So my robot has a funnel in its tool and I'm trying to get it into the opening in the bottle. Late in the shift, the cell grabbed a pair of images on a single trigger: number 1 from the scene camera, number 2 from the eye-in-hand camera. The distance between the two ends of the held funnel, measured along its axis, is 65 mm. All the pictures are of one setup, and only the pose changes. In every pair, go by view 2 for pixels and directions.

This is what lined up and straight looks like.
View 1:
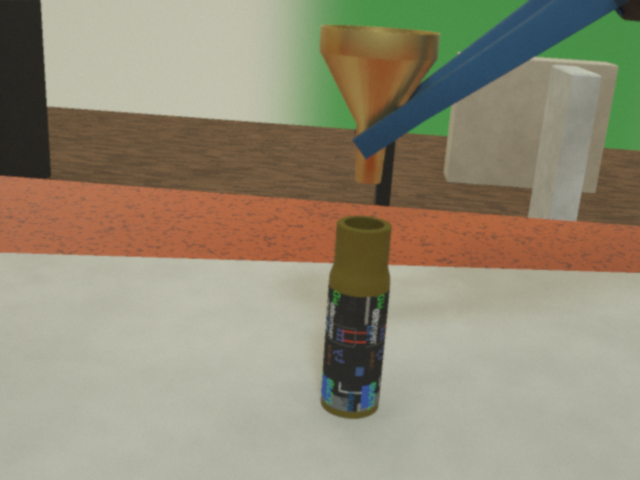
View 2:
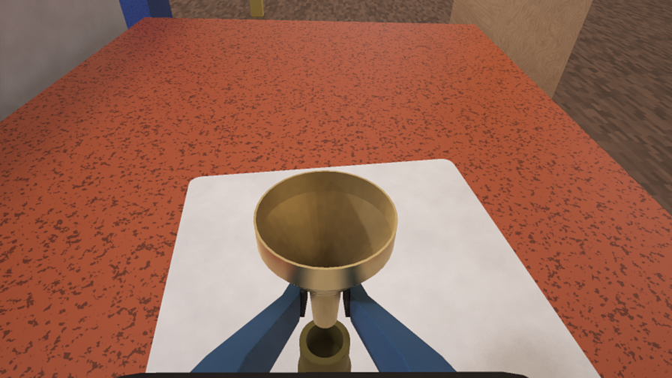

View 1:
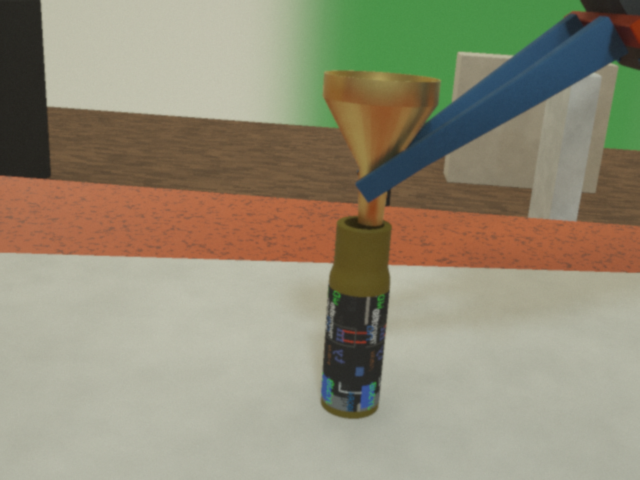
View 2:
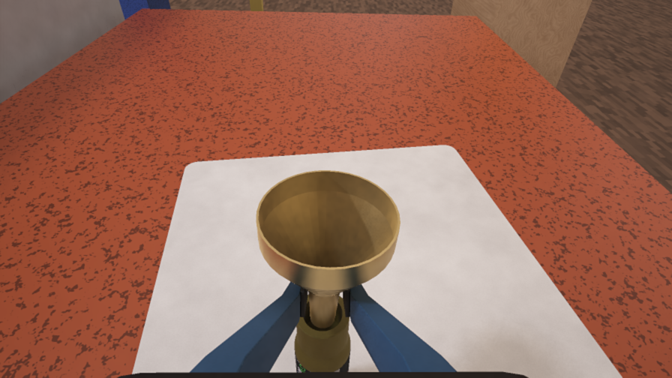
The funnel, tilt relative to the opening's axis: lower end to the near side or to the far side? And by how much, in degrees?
near side, 0.1°
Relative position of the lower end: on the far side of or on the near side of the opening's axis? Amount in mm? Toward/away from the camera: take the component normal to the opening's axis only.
near side, 2.6 mm
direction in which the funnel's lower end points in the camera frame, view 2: [-0.06, 0.78, 0.63]

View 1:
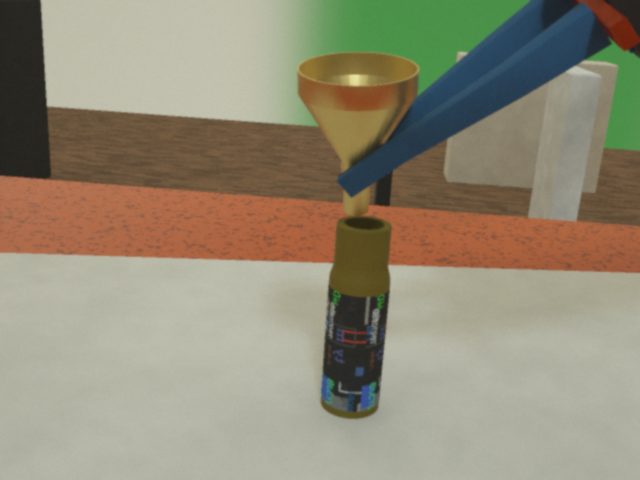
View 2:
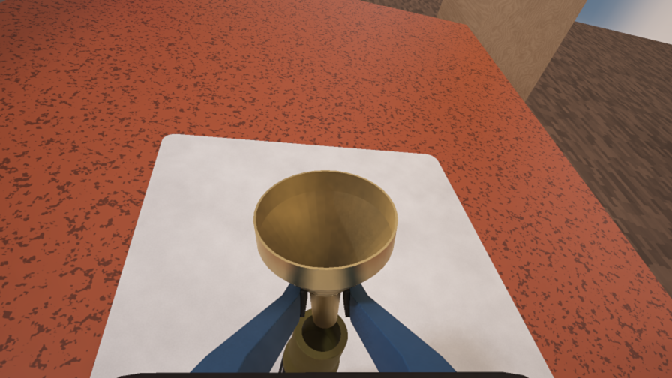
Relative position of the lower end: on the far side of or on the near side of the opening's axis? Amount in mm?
far side, 4.1 mm
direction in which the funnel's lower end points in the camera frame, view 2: [-0.02, 0.78, 0.63]

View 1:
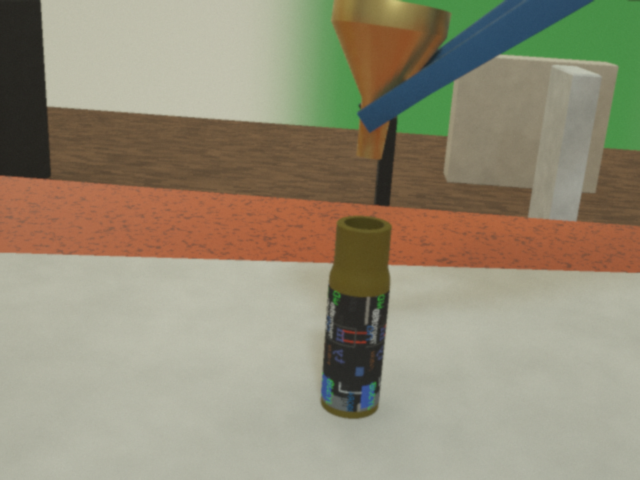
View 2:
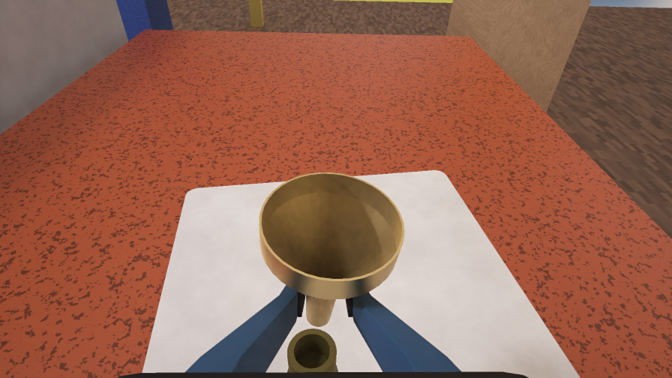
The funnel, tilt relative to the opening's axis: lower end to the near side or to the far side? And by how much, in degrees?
far side, 4.6°
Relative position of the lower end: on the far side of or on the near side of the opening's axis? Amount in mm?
far side, 0.4 mm
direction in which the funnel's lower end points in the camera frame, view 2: [-0.11, 0.73, 0.67]
